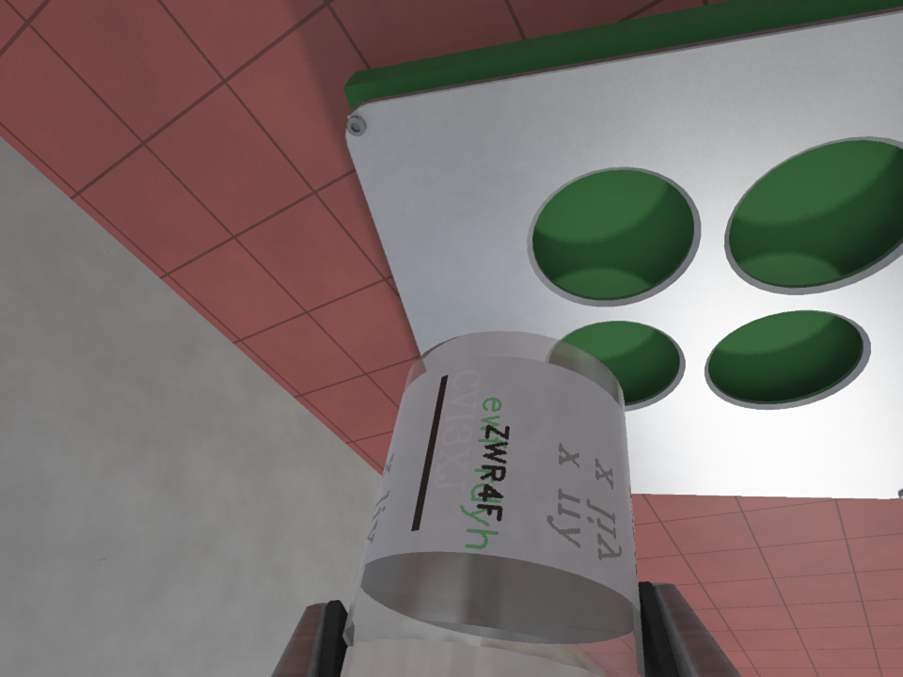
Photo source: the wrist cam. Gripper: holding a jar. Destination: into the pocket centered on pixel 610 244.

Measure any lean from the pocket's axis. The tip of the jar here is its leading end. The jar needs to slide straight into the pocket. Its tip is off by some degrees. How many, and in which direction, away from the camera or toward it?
4 degrees, toward the camera.

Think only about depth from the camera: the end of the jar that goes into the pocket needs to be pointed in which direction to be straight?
Away from the camera

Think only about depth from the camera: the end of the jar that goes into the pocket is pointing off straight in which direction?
Toward the camera

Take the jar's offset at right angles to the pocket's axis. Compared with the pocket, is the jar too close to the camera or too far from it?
Too close

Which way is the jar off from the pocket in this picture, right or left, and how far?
Left, 27 mm

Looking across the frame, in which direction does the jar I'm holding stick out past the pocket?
To the left.

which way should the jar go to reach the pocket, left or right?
right
